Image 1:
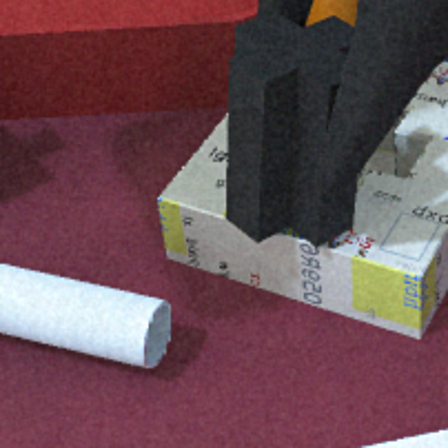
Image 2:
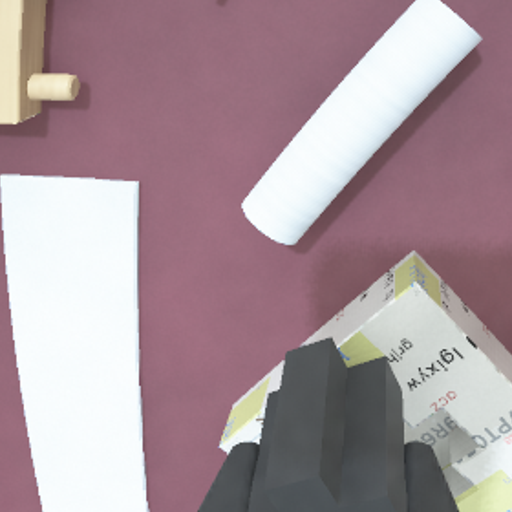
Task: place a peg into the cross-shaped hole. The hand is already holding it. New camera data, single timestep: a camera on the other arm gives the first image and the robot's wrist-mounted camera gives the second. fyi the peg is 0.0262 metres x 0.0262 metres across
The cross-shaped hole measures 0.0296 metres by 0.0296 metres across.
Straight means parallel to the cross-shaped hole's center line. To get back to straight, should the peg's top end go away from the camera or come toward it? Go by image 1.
Toward
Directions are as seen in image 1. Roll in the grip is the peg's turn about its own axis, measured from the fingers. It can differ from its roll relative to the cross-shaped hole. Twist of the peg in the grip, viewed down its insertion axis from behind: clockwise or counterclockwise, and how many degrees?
Counterclockwise 20.0°
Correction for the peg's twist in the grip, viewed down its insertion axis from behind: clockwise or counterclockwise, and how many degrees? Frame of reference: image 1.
Clockwise 20.0°
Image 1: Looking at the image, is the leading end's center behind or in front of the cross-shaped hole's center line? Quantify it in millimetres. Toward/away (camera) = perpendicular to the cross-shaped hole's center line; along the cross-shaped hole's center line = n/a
in front, 22.1 mm
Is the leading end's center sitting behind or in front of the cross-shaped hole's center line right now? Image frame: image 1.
in front
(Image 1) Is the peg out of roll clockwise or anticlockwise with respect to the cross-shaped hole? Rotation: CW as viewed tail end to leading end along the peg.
clockwise
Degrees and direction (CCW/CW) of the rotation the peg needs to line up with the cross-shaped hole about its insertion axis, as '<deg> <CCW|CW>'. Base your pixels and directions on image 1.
21.7 CCW
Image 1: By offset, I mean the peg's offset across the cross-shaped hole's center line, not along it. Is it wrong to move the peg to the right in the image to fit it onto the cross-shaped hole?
No
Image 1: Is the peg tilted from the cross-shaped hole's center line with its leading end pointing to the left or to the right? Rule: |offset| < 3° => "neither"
left
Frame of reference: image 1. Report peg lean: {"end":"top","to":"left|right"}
{"end":"top","to":"right"}
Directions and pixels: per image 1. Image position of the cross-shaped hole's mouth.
(354, 139)
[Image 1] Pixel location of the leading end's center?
(290, 205)
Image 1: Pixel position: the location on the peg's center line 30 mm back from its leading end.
(298, 80)
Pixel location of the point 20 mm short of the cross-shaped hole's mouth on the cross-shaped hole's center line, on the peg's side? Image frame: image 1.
(351, 64)
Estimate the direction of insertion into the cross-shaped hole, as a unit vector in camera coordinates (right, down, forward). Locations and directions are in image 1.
[0.05, 0.74, 0.67]
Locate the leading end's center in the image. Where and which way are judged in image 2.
(334, 392)
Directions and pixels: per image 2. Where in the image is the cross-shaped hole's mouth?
(410, 466)
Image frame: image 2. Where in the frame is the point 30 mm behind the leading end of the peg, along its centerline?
(327, 500)
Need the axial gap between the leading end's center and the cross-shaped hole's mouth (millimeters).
1.9 mm
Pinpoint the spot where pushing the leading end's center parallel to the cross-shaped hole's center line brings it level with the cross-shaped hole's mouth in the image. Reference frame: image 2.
(335, 387)
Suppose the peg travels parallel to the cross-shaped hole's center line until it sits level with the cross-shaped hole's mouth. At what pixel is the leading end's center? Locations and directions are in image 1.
(291, 212)
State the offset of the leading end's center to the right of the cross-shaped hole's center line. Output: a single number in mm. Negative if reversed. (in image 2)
-17.2
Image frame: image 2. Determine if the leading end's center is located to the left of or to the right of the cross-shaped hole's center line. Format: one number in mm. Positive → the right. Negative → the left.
-17.2
